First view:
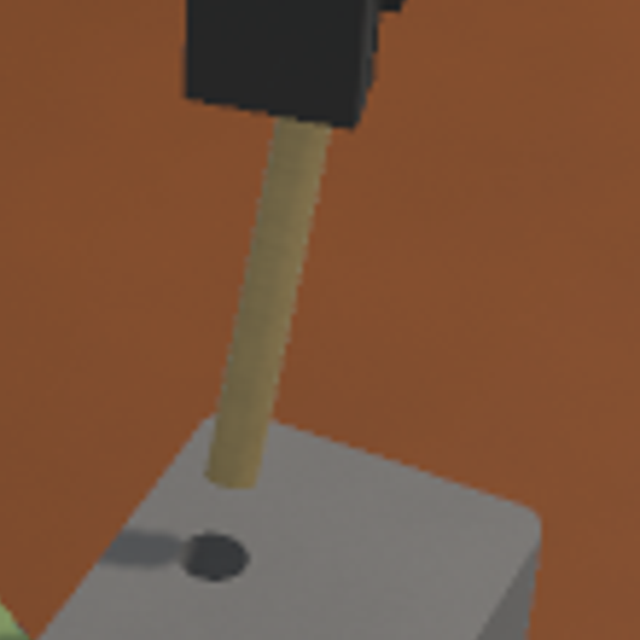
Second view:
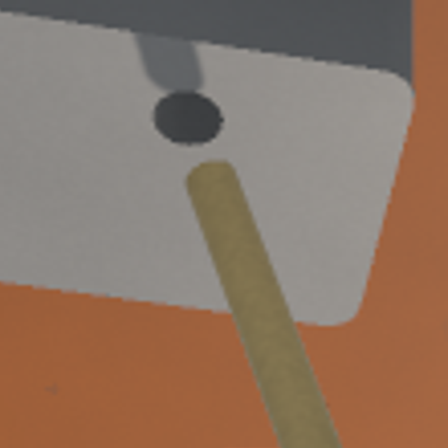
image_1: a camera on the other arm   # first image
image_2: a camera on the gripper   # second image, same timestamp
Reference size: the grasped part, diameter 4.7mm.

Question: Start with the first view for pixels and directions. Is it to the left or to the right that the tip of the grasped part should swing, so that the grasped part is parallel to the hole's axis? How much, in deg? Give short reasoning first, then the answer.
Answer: Tip at (230, 478)
30 mm back along its center line: (297, 156)
If it were straight, that would be at (251, 201)
The difference has a component of 43.0 px to the right
At about 12.03 px/mm, that's 43.0 / 12.03 = 3.6 mm
Its back end leans asin(3.6 / 30) = 7° that way, so its tip points to the left
Answer: Right, 7°
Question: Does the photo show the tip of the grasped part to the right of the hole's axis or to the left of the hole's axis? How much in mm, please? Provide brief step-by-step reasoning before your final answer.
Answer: Tip at (230, 478), hole at (213, 557)
Gap along the axis ≈ 7.3 mm
Pushed straight in, it lands at (226, 540)
Its miss has a component of 11.9 px to the right
Scale that way ≈ 11.33 px/mm
Offset = 11.9 / 11.33 = 1.1 mm
Answer: Right, 1.1 mm
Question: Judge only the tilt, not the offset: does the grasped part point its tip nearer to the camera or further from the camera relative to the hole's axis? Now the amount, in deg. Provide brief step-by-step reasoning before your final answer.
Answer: If it were straight, the grasped part would be seen about 49° from end-on
It's seen about 67° from end-on
Its back end leans 67 - 49 = 18° further from the camera, so its tip points nearer to the camera
Answer: Nearer, 18°
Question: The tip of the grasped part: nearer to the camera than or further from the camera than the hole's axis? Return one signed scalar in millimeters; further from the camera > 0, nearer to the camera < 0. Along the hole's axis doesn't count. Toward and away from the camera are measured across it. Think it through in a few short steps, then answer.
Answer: The first view: tip at (230, 478), hole at (213, 557)
The second view: tip at (210, 179), hole at (187, 118)
Let g be the gap along the axis, d the offset away from the first view's camera, and s the offset to the right in the first view
s ≈ 1.1 mm
In the first view it looks 7.0 mm out along the axis: 0.75 g + 0.67 d = 7.0
In the second view it looks 2.5 mm across the axis (right is positive): 0.94 d + 0.35 s = 2.5
Solving: g = 7.3 mm, d = 2.3 mm
Answer: 2.3
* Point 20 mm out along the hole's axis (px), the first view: (225, 381)
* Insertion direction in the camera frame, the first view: [-0.03, 0.75, 0.66]
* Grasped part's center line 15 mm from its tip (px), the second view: (257, 305)
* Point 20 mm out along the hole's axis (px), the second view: (171, 279)
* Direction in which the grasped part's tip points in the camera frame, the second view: [-0.31, -0.79, 0.53]
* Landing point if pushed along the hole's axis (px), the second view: (215, 123)
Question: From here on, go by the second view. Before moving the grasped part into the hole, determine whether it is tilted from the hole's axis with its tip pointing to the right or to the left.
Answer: Left
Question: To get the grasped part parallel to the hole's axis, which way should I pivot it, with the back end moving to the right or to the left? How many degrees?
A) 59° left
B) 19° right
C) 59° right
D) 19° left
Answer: D
